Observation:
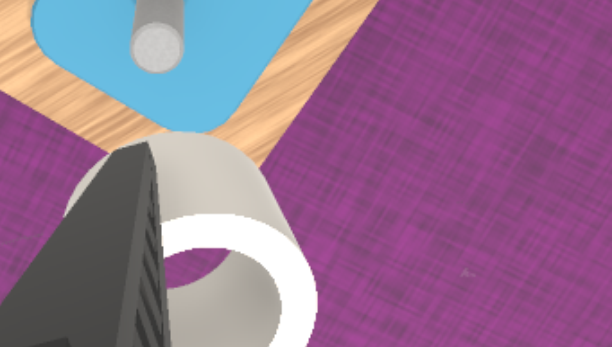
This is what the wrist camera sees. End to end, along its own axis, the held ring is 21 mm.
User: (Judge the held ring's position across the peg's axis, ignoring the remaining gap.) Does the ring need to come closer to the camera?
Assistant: Yes.

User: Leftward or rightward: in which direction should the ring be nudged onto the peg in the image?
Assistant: Leftward

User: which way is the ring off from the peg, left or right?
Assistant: right

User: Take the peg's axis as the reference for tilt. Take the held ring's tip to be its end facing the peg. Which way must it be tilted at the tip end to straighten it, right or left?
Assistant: right

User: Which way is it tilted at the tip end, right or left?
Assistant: left

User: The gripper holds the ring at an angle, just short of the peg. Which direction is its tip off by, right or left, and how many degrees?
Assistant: Left, 11 degrees

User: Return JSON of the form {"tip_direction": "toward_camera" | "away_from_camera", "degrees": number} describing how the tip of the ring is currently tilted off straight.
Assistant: {"tip_direction": "toward_camera", "degrees": 4}
